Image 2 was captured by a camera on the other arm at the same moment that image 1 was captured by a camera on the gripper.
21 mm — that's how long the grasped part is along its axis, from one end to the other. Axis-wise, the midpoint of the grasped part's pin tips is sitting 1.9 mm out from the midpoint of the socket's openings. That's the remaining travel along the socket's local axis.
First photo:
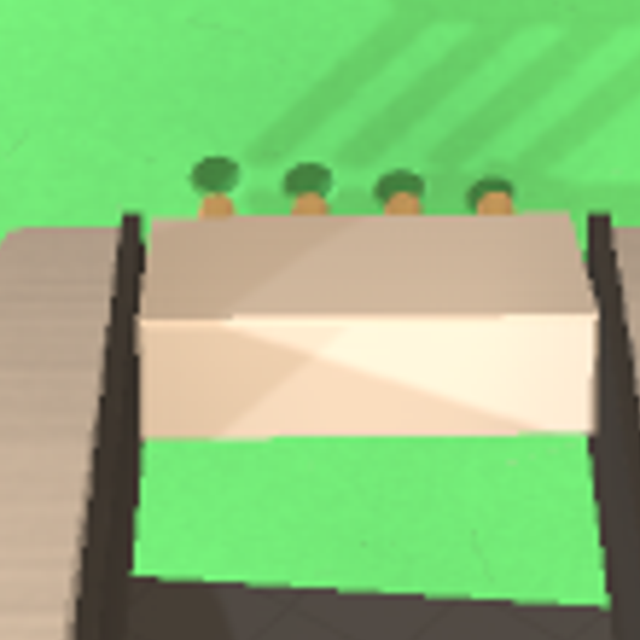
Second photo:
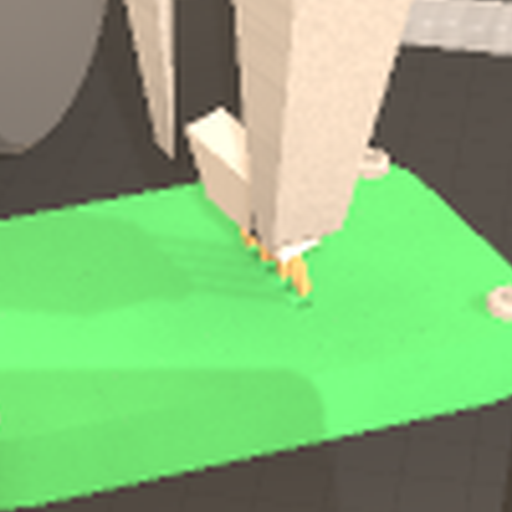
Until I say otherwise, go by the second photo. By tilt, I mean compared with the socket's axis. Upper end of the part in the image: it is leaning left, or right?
left
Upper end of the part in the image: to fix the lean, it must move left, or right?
right
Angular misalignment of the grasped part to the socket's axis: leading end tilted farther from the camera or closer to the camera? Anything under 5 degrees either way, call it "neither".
Farther
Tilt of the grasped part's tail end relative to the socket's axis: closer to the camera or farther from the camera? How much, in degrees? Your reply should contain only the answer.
Closer, 7 degrees
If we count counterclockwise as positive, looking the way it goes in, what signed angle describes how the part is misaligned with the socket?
6°
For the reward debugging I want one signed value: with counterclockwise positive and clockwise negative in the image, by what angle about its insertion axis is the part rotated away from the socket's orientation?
6°
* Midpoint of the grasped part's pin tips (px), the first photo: (356, 209)
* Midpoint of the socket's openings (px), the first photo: (356, 189)
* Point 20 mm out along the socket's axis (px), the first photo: (360, 445)
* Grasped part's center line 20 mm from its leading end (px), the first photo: (368, 372)
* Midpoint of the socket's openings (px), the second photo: (277, 277)
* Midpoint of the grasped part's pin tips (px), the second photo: (277, 265)
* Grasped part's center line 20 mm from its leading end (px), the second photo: (240, 151)
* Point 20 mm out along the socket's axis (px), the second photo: (278, 150)
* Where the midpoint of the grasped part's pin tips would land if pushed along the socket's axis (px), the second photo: (277, 277)
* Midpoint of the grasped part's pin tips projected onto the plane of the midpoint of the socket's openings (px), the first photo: (356, 188)
